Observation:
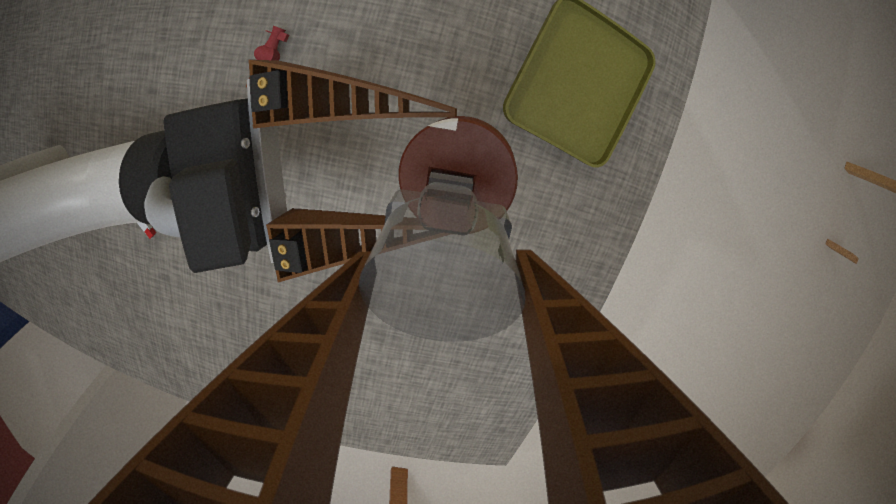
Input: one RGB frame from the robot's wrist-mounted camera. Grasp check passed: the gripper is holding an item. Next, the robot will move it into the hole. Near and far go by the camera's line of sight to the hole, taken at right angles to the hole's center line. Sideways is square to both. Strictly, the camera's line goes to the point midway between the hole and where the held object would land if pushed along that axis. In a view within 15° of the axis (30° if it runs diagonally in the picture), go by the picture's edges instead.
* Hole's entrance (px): (449, 187)
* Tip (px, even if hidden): (449, 187)
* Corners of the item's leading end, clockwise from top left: (432, 172), (471, 178), (466, 202), (428, 196)
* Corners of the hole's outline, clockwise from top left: (430, 169), (473, 177), (468, 204), (426, 196)
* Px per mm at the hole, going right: 2.5
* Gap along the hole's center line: 1 mm
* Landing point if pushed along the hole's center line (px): (449, 187)
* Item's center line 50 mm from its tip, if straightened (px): (425, 236)
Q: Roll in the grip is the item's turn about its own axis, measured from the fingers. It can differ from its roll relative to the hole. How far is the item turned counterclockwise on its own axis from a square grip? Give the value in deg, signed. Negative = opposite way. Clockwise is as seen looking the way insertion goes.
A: -10
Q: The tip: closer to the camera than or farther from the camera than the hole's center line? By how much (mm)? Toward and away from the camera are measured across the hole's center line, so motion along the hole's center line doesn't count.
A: 0 mm
